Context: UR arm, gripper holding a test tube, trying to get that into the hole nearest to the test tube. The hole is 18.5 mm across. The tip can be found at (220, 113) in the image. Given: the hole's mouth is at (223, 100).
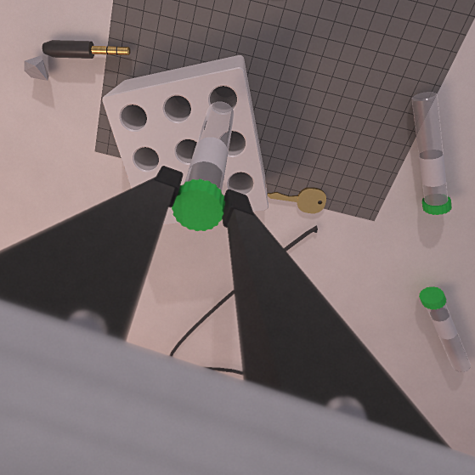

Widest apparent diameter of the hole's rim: 27 px
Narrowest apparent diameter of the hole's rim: 27 px
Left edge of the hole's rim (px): (209, 99)
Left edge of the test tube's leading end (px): (208, 113)
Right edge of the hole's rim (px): (237, 100)
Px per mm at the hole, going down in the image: 1.5
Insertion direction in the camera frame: [0.09, -0.42, 0.90]
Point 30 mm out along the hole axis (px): (221, 112)
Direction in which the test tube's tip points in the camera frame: [0.13, -0.52, 0.84]
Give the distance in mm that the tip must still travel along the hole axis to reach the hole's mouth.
Hard to tell from nearly end-on: probably 16 to 45 mm. A look from the side would help.
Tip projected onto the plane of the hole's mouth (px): (222, 101)
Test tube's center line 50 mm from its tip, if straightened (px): (215, 142)
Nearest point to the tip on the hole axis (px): (221, 111)
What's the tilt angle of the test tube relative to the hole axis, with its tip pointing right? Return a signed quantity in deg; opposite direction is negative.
2
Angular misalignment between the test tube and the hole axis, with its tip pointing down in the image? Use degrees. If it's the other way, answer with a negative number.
-7
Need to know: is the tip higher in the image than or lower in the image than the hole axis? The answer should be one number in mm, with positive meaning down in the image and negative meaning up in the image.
1
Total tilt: 7 degrees
